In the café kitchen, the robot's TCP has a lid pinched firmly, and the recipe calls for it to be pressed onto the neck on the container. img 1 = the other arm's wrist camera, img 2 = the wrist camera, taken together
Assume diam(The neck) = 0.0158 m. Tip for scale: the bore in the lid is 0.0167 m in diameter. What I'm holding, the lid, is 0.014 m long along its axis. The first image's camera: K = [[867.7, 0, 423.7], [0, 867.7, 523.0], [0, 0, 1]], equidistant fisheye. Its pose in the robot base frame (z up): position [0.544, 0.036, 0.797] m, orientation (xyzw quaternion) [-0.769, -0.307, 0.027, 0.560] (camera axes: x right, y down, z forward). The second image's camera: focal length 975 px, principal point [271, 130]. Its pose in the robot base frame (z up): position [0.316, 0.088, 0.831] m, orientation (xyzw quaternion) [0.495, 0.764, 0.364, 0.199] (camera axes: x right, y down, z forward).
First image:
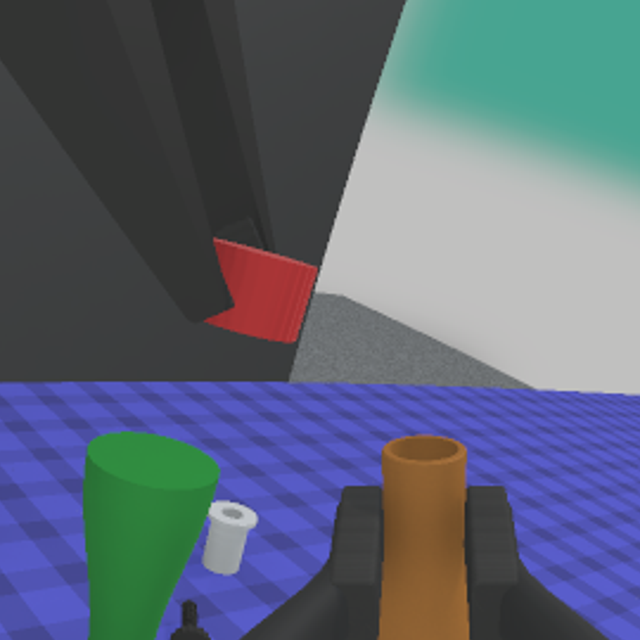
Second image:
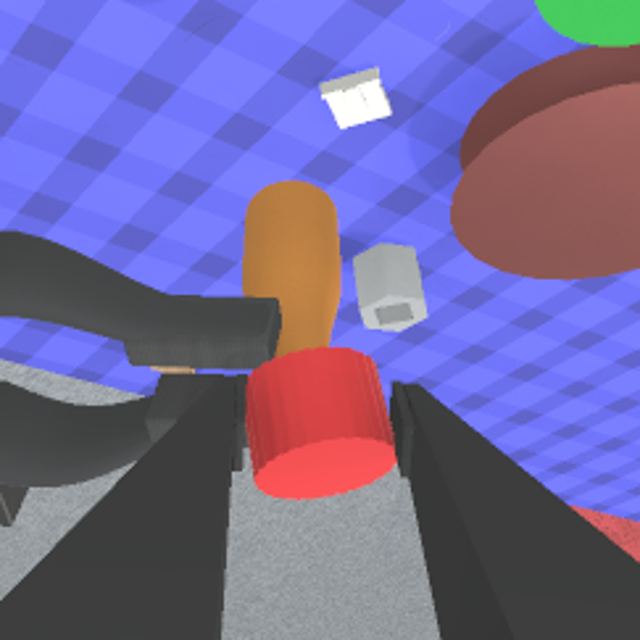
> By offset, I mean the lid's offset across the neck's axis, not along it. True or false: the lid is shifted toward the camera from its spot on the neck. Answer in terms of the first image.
False
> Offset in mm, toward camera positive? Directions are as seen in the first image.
-9.9 mm
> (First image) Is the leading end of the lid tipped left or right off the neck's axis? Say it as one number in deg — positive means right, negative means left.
-19
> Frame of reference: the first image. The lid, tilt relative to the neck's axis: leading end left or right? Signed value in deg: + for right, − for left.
-19
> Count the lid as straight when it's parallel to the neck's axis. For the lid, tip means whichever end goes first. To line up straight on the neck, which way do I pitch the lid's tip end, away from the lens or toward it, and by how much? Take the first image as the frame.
Away from the lens, 6°
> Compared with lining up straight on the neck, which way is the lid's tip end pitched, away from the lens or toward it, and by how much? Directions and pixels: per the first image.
Toward the lens, 6°
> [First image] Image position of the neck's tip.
[424, 448]
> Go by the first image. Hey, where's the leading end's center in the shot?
[240, 325]
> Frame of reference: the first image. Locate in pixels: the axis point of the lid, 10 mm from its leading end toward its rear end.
[255, 274]
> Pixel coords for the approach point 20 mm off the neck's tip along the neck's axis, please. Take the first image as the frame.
[424, 343]
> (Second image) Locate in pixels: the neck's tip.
[292, 422]
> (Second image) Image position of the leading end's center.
[309, 381]
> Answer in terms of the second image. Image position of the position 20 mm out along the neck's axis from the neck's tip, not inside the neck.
[293, 510]
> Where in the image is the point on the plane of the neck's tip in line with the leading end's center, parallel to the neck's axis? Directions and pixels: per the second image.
[306, 286]
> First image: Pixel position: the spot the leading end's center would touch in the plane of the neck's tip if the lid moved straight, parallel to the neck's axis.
[248, 438]
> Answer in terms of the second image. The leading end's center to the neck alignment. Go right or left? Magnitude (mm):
Left, 3.0 mm
